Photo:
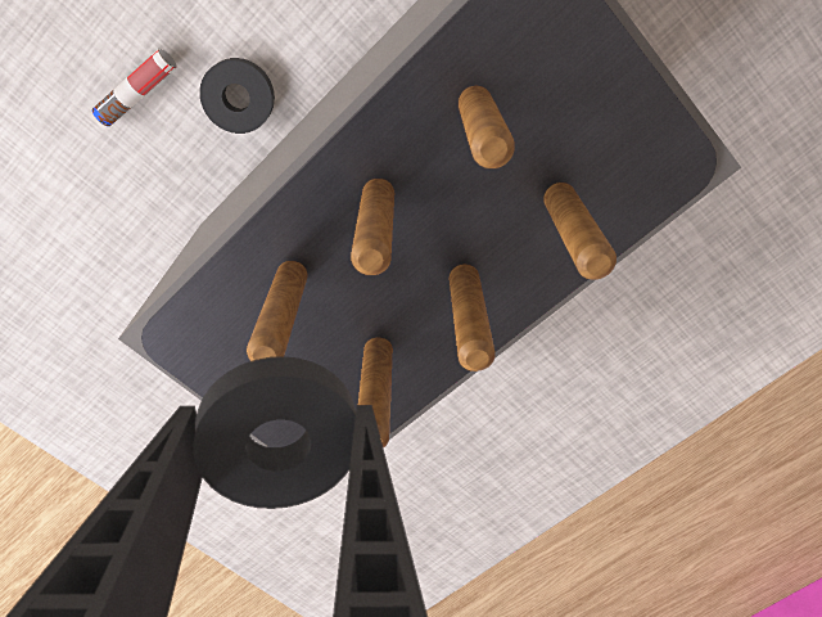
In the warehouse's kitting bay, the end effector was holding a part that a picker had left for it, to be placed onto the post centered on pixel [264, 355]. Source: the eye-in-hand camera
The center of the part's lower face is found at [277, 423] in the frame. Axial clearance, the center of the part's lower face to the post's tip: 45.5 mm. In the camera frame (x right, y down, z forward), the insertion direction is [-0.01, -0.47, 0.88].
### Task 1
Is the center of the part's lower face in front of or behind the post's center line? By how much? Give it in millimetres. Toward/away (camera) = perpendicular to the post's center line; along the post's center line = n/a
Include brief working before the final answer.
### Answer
Leading end at [277, 423], post at [264, 355]
Gap along the axis ≈ 45.5 mm
Pushed straight on, it lands at [305, 317]
Its miss has a component of 48.2 px toward the viewer
Scale that way ≈ 3.16 px/mm
Offset = 48.2 / 3.16 = 15.3 mm
Answer: in front, 15.3 mm

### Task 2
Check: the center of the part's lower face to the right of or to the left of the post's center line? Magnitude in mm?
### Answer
right, 7.6 mm

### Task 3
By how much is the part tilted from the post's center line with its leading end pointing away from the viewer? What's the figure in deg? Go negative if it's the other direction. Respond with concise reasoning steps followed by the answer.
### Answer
Leading end at [277, 423]
10 mm back along its center line: [279, 453]
If it were straight, that would be at [268, 454]
The difference has a component of 3.0 px toward the viewer
At about 3.98 px/mm, that's 3.0 / 3.98 = 0.8 mm
Its tail end leans asin(0.8 / 10) = 5° that way, so its leading end points away from the viewer
Answer: 5

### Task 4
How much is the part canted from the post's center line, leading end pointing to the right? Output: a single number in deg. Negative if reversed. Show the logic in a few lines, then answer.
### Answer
Leading end at [277, 423]
10 mm back along its center line: [279, 453]
If it were straight, that would be at [268, 454]
The difference has a component of 9.7 px to the right
At about 5.14 px/mm, that's 9.7 / 5.14 = 1.9 mm
Its tail end leans asin(1.9 / 10) = 11° that way, so its leading end points to the left
Answer: -11

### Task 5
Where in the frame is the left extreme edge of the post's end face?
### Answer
[252, 352]

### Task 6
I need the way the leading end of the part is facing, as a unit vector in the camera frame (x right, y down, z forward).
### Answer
[-0.21, -0.45, 0.87]
